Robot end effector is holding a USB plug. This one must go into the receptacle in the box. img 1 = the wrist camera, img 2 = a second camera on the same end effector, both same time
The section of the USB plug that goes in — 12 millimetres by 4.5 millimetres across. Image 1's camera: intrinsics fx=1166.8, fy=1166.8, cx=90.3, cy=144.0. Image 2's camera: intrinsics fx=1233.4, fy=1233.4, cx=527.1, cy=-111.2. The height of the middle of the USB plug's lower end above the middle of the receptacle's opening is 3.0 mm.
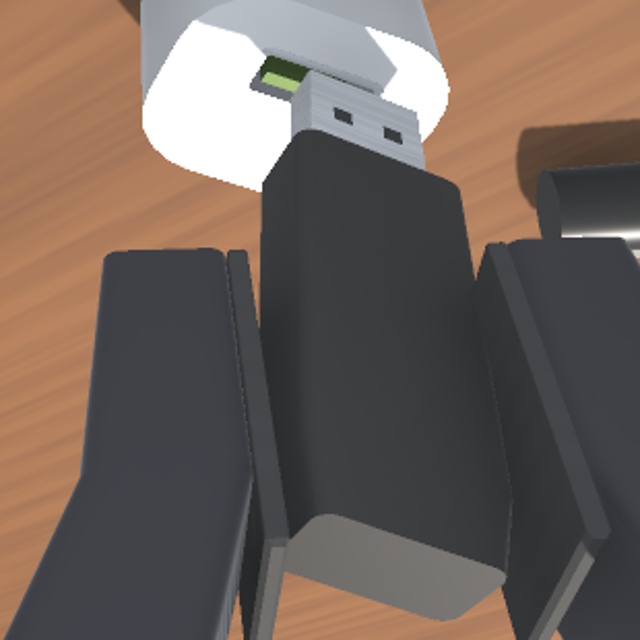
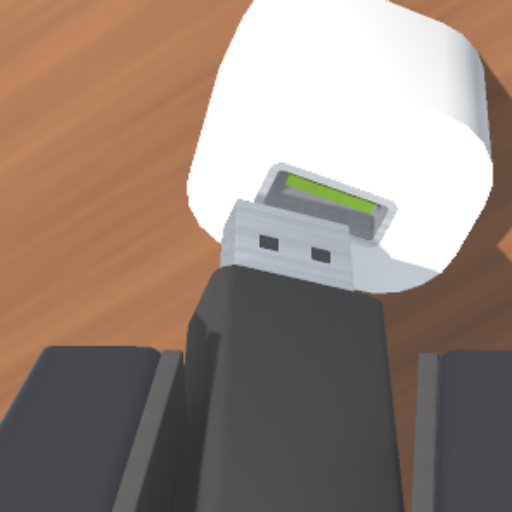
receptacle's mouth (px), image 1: [311, 89]
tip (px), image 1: [353, 105]
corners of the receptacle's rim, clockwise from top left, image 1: [268, 53], [376, 90], [351, 123], [246, 88]
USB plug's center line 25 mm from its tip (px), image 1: [367, 290]
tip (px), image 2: [286, 227]
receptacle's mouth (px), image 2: [326, 205]
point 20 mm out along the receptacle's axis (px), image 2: [310, 347]
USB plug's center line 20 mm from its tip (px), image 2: [287, 381]
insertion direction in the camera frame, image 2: [-0.08, -0.40, 0.92]
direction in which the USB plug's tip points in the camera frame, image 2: [-0.18, -0.43, 0.88]
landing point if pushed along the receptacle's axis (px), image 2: [289, 208]
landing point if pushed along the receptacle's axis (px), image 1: [349, 86]
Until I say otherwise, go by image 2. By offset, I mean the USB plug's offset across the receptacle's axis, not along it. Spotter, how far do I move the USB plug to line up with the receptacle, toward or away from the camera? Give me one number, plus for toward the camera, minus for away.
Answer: +1 mm
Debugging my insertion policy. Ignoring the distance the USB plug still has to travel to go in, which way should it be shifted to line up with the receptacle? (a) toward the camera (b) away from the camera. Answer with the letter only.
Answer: a
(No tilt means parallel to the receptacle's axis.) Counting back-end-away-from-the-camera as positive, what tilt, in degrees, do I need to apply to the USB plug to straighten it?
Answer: -2 degrees
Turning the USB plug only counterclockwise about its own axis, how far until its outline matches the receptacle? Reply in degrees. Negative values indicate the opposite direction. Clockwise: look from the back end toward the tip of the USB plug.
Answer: -1
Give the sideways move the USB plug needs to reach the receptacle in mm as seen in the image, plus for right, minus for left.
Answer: +4 mm
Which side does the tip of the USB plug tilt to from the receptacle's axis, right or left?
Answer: left
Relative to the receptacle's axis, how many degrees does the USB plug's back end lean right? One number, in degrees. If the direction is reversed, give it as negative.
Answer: +6
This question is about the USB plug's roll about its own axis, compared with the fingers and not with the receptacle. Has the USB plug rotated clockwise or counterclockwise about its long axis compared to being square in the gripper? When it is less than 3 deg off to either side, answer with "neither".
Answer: clockwise
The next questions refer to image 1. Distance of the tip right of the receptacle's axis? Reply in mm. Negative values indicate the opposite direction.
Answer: +4
